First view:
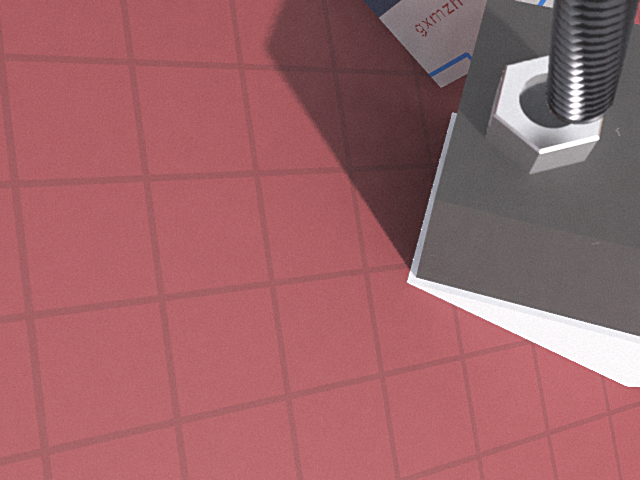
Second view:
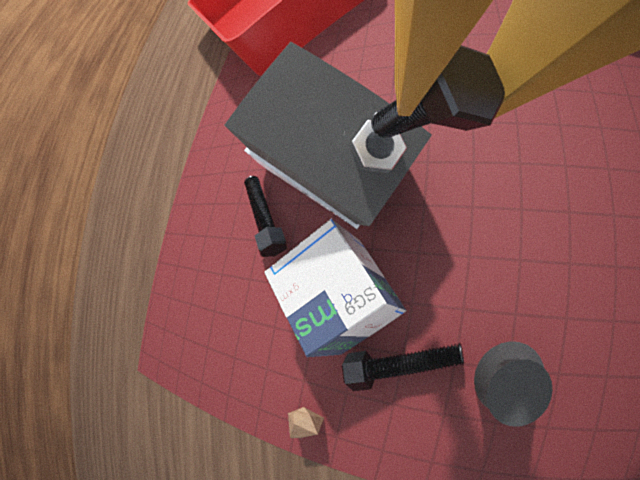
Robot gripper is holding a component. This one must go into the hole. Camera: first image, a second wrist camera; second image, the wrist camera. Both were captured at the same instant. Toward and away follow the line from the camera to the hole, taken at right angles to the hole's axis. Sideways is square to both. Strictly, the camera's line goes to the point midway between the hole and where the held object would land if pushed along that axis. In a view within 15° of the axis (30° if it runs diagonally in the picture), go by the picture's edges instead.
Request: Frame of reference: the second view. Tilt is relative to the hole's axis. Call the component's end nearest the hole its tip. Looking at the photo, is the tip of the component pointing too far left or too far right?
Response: It's pointing too far left.
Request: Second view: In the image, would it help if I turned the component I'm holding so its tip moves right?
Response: Yes
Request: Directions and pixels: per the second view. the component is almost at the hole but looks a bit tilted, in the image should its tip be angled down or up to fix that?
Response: its tip should be angled down.
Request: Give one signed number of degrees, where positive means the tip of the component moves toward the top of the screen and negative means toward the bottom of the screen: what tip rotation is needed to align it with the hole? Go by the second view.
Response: -6
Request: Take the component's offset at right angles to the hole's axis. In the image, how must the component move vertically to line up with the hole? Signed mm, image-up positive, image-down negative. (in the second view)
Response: -5.1 mm
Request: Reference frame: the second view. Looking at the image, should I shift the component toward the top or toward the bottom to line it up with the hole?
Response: Shift it toward the bottom of the image.
